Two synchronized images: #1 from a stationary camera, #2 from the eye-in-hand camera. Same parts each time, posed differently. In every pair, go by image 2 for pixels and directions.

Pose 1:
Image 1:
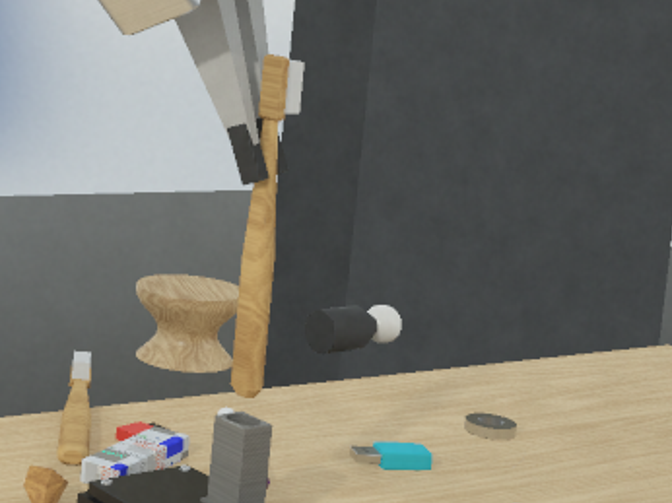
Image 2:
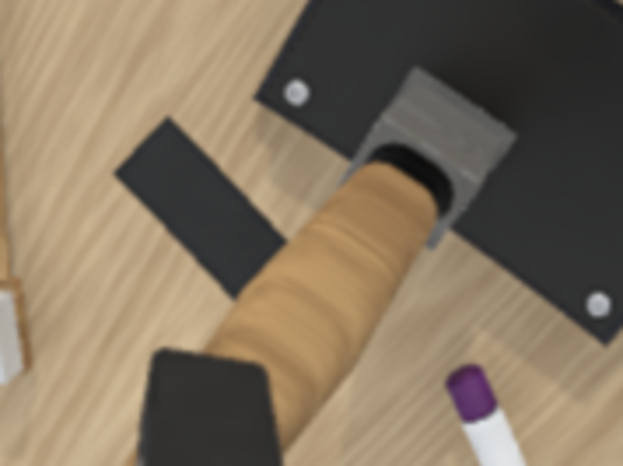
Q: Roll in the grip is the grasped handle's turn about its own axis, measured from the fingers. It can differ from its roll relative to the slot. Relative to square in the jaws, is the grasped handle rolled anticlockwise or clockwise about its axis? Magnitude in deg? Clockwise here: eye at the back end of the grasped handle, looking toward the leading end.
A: 20 degrees clockwise
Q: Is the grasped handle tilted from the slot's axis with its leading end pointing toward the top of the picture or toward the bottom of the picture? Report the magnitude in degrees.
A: 0 degrees
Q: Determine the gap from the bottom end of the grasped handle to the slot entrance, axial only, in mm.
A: 10.5

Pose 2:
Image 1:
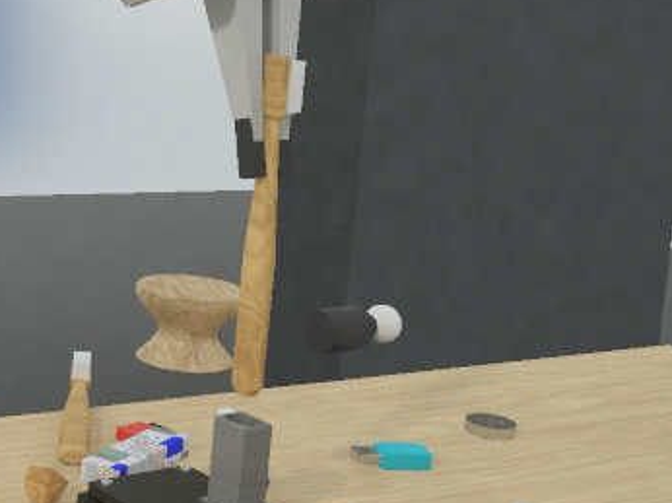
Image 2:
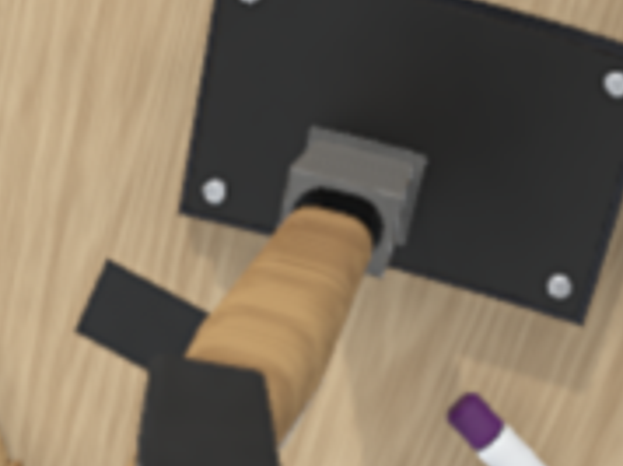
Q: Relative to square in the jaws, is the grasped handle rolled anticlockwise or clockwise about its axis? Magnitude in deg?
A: 0 degrees
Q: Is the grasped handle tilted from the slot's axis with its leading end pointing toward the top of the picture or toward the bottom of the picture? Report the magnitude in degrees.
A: 0 degrees
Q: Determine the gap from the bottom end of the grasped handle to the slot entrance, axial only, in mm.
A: 10.8

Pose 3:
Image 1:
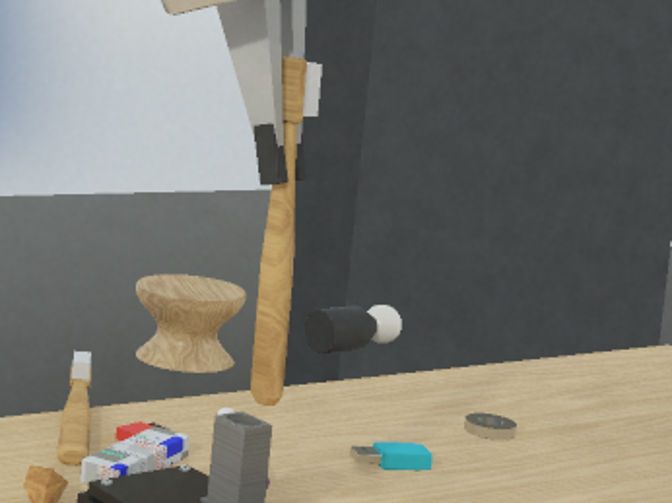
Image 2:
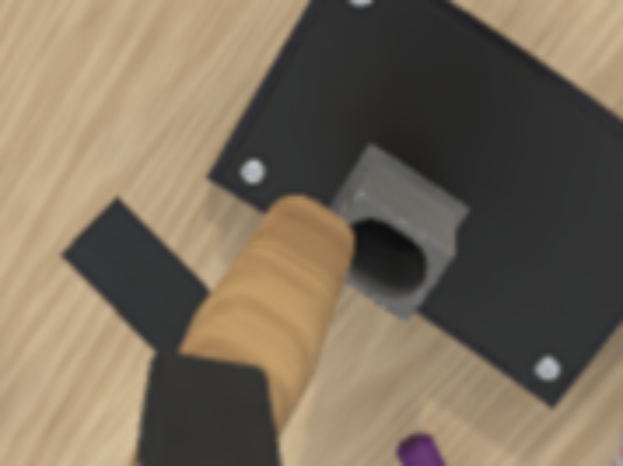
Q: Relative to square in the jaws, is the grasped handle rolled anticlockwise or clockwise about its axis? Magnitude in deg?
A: 19 degrees clockwise
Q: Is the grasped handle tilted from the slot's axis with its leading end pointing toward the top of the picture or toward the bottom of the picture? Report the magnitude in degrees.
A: 0 degrees
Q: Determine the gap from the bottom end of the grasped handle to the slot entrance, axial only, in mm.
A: 10.8

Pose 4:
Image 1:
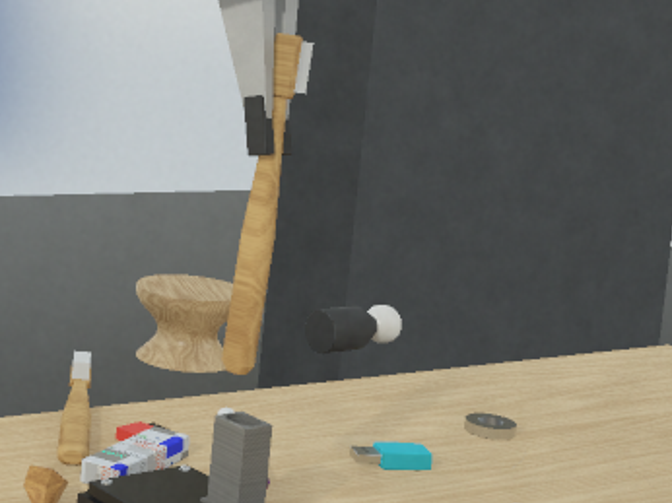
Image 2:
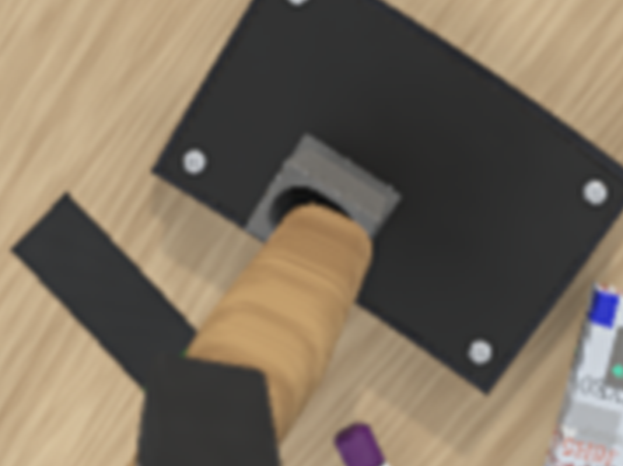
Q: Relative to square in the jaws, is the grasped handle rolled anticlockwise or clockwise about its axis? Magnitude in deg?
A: 10 degrees clockwise
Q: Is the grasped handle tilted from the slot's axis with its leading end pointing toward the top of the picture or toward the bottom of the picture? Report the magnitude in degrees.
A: 5 degrees up
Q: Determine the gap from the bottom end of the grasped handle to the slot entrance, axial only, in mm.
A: 19.3

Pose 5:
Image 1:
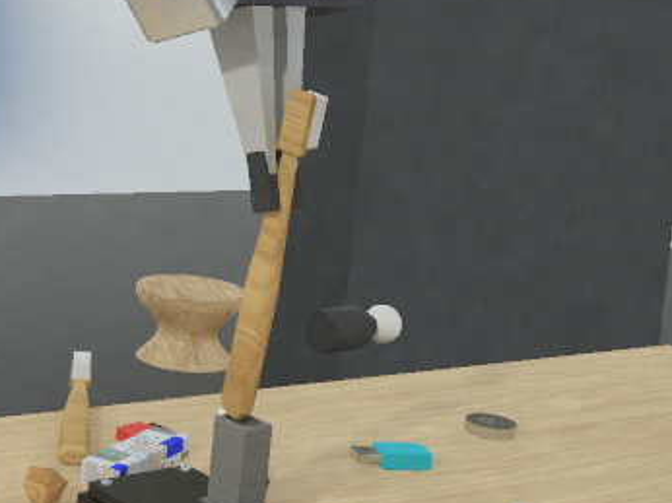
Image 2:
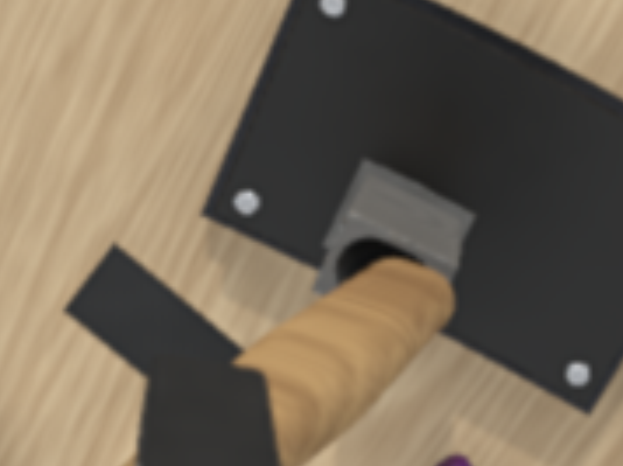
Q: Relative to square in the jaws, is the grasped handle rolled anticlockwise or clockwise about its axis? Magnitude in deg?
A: 0 degrees
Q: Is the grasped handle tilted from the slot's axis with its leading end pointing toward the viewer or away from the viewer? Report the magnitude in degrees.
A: 3 degrees away
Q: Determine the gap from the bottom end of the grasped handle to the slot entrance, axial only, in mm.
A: 0.9

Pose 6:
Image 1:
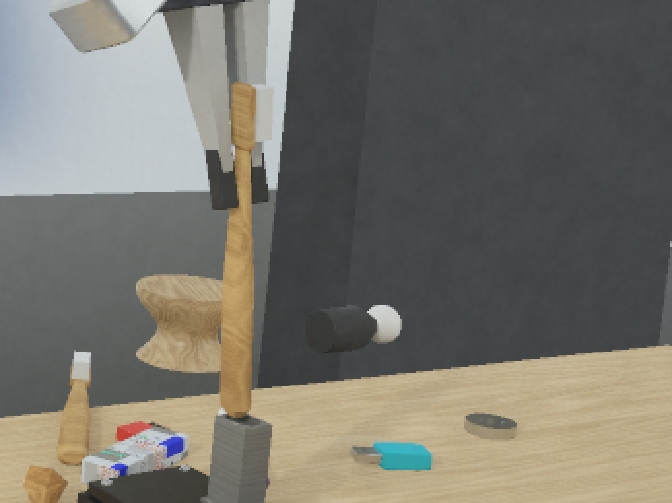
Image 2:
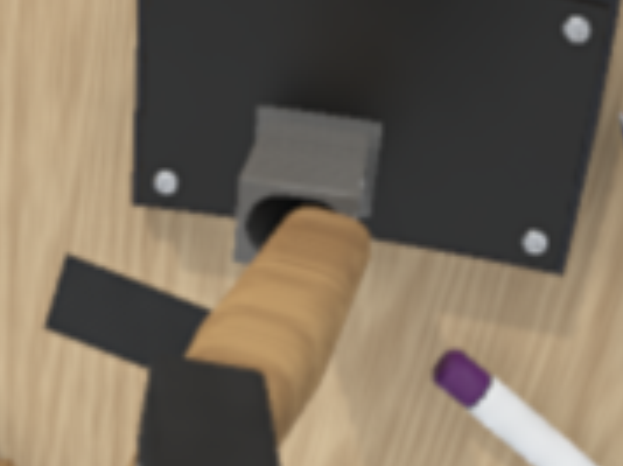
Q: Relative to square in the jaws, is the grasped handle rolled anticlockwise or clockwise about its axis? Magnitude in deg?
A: 0 degrees
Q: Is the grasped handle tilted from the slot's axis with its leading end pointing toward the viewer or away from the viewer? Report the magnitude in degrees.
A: 8 degrees away
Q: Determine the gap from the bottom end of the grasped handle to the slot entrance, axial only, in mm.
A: 1.0
